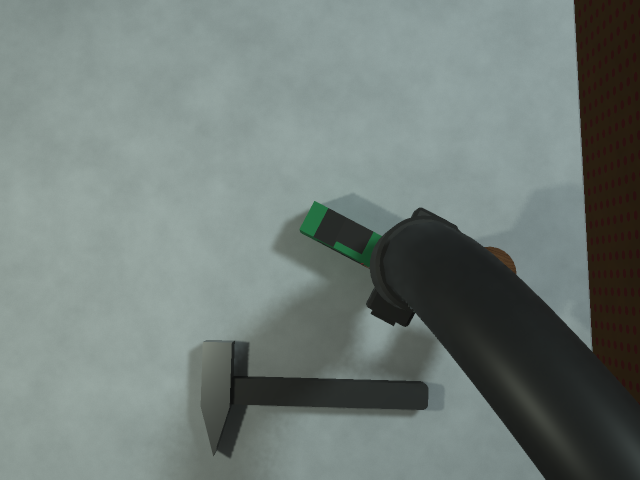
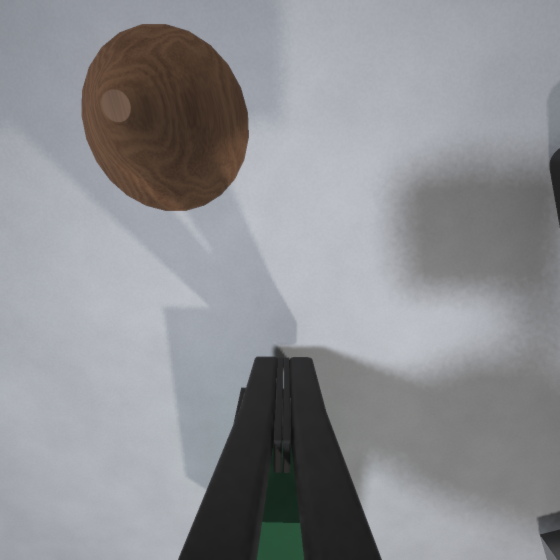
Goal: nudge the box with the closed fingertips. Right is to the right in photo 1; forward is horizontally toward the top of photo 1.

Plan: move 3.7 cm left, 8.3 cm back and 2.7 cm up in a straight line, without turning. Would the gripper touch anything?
No
